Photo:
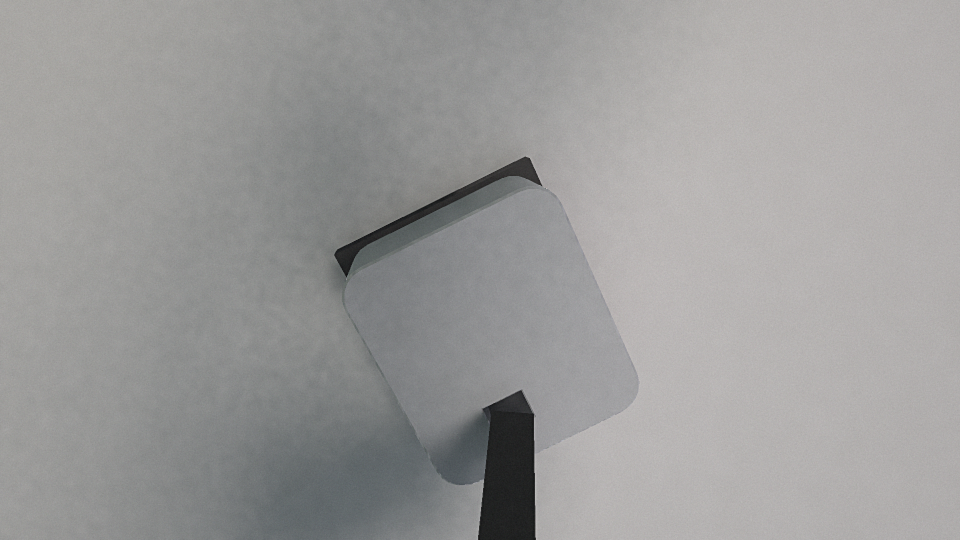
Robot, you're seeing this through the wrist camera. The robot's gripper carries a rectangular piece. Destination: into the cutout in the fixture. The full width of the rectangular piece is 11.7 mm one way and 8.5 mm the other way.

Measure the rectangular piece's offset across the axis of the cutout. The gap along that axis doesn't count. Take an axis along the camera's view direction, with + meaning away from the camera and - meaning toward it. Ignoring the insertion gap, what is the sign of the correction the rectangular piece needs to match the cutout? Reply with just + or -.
-
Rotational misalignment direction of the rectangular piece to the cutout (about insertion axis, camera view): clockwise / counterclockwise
clockwise
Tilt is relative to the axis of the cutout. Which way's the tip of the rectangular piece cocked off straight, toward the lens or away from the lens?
Toward
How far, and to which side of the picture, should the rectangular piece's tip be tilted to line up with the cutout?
12° to the left
